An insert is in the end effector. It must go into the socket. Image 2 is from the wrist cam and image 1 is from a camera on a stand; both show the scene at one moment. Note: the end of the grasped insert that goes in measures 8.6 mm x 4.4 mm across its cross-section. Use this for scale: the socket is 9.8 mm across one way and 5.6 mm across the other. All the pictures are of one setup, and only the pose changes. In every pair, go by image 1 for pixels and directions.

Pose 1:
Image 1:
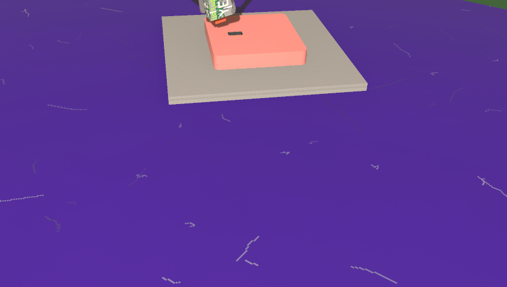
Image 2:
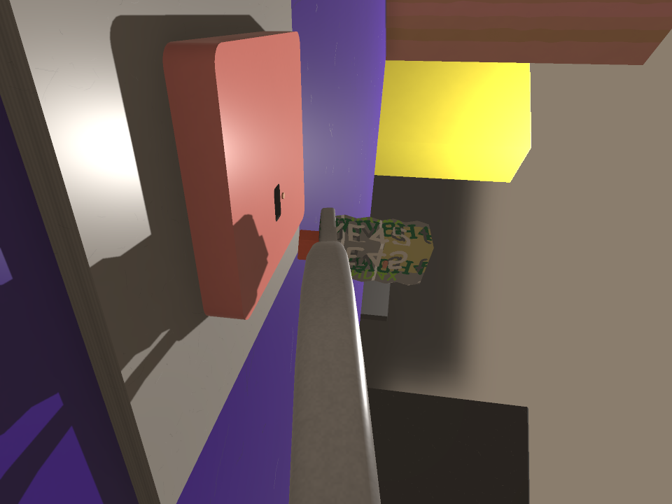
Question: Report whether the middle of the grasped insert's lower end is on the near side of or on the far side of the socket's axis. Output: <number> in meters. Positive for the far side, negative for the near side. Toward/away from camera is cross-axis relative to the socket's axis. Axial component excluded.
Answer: 0.005
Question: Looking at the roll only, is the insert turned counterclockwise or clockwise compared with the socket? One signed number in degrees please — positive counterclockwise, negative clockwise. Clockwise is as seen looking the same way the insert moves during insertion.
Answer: 18
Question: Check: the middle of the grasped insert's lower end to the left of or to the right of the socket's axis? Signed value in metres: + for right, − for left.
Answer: -0.011
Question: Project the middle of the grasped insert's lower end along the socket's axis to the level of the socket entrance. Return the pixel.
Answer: (219, 30)
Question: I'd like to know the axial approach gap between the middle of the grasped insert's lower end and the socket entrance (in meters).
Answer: 0.007 m

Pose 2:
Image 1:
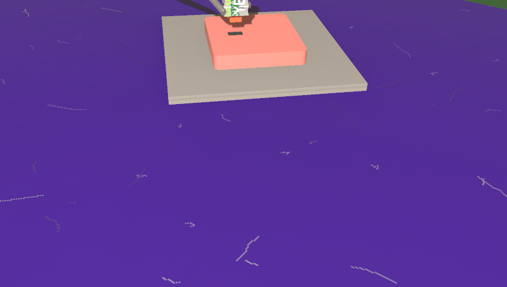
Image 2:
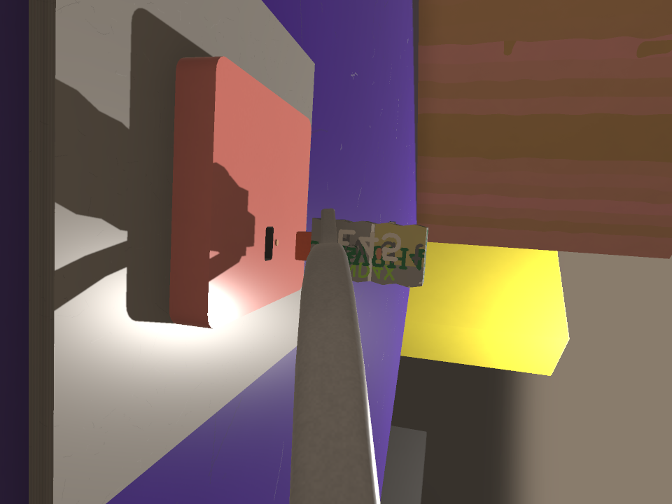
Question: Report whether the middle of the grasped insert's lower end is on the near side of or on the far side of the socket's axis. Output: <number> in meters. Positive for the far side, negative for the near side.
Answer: 0.000
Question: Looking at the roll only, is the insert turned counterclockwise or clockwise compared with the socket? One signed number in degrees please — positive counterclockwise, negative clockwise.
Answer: 0
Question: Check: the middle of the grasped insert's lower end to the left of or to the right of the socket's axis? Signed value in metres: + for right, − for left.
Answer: 0.000
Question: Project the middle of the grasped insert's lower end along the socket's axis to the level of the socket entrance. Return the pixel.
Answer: (235, 33)
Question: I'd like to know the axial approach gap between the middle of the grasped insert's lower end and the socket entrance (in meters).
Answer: 0.009 m

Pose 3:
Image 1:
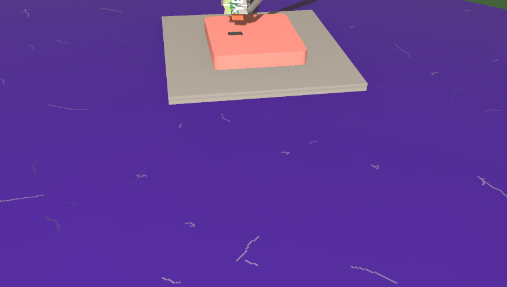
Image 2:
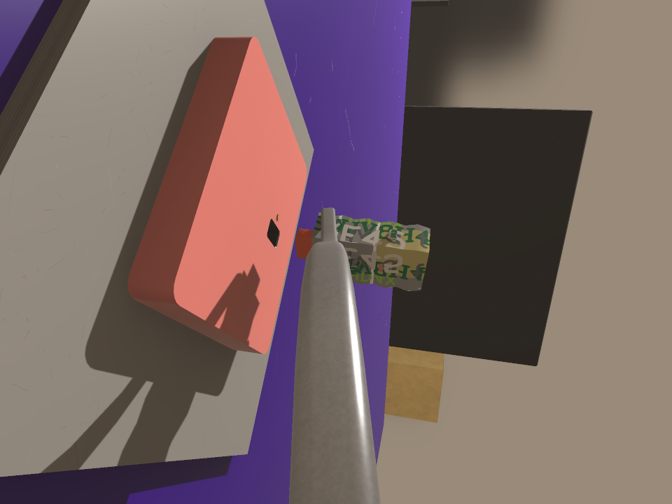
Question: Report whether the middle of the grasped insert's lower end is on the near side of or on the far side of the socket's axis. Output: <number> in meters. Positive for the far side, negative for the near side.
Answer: 0.004
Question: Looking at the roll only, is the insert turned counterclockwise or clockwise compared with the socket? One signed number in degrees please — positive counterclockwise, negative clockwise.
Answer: -22
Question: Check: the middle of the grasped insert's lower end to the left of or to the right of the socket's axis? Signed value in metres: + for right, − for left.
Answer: 0.002
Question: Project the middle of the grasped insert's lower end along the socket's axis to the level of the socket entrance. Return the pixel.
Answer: (238, 31)
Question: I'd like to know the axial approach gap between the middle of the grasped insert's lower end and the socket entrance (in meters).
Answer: 0.009 m

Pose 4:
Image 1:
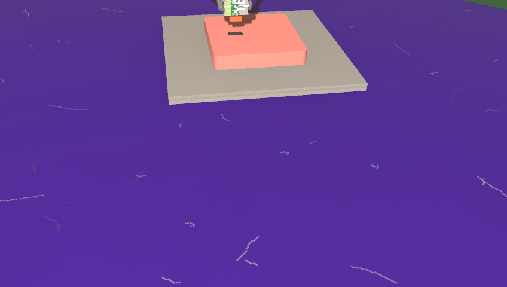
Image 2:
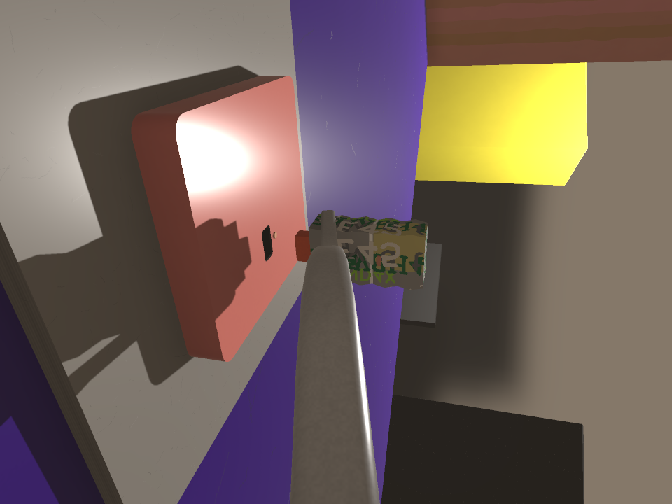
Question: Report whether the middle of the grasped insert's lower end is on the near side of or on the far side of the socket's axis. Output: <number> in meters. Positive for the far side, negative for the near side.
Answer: 0.000
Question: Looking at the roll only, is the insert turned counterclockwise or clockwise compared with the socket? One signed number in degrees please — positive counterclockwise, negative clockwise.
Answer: 0
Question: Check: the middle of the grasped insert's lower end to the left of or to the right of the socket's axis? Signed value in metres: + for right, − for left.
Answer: 0.000
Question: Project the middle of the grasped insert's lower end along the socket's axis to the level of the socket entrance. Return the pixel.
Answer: (235, 33)
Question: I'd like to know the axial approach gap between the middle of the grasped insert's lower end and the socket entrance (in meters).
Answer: 0.010 m

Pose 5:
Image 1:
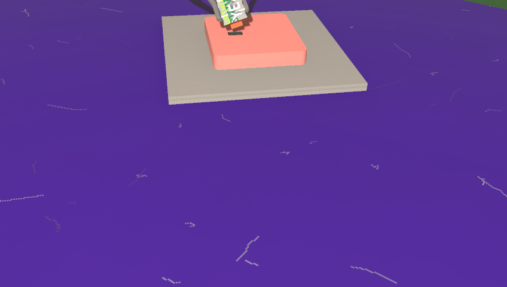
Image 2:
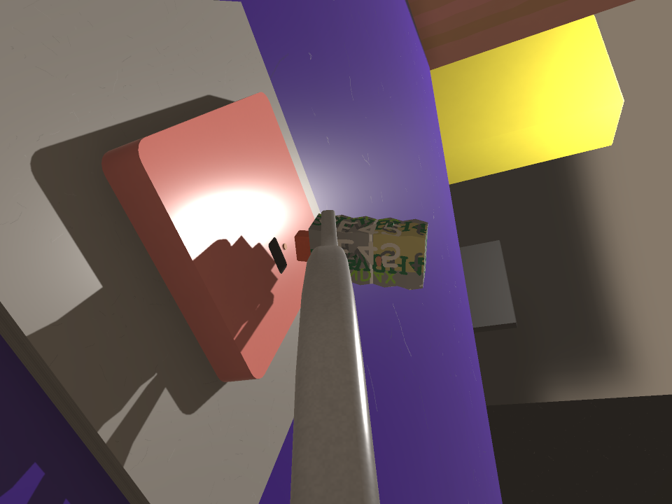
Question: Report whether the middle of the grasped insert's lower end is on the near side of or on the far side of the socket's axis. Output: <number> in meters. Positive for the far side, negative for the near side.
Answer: -0.002
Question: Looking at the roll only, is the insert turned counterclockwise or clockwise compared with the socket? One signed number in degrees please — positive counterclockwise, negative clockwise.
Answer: 2
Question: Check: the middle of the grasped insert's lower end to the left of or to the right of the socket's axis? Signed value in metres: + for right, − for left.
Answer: 0.001
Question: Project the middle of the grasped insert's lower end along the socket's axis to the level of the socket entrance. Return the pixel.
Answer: (236, 34)
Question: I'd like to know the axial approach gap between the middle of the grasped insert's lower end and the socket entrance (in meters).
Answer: 0.006 m
